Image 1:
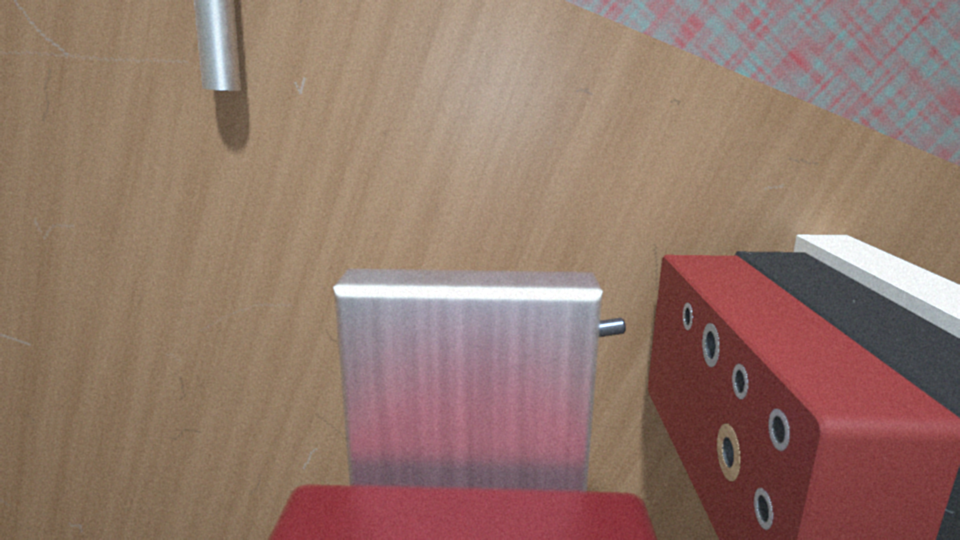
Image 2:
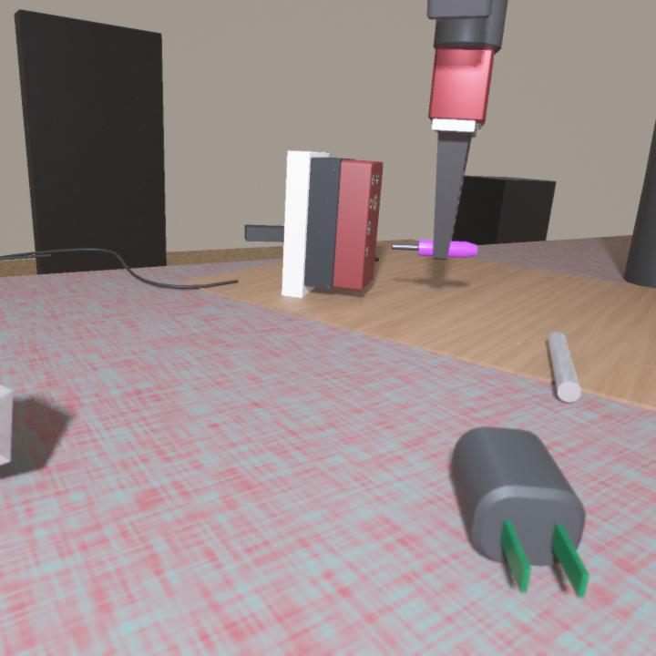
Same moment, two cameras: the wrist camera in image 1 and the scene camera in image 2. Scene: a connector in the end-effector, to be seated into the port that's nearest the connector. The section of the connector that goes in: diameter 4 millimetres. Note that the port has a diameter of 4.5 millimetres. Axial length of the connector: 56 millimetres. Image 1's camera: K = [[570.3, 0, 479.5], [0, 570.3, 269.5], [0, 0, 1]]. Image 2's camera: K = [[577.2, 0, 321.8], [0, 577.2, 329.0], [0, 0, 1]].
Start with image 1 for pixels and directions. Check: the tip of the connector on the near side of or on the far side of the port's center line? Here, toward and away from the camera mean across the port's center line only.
near side
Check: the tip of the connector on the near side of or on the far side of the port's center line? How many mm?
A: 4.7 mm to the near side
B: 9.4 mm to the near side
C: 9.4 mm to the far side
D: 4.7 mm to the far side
A
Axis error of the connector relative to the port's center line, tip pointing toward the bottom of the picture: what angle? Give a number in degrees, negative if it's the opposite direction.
-9
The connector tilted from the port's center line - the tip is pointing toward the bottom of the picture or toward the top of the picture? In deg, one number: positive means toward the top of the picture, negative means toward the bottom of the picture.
9
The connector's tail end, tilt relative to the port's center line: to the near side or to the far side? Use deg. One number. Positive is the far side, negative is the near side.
2
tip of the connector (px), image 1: (624, 325)
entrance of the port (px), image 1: (687, 316)
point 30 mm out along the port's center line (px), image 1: (564, 314)
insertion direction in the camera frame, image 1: [1.00, 0.01, -0.03]
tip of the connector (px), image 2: (391, 246)
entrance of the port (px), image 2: (367, 251)
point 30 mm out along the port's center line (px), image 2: (410, 256)
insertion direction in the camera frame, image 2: [-0.96, -0.13, 0.23]
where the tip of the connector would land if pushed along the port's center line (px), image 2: (367, 244)
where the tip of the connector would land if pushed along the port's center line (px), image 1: (694, 326)
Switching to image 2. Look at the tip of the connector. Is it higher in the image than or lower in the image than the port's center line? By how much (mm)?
higher, 5.2 mm
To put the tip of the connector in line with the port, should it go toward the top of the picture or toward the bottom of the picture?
down
